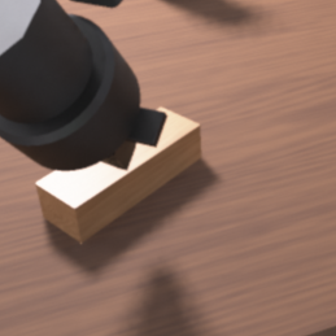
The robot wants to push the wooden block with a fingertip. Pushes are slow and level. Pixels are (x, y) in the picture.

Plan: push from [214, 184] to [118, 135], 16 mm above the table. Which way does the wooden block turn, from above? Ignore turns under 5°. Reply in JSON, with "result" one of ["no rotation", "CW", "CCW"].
{"result": "CCW"}

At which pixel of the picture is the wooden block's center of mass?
[124, 169]

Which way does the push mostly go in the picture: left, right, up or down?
left
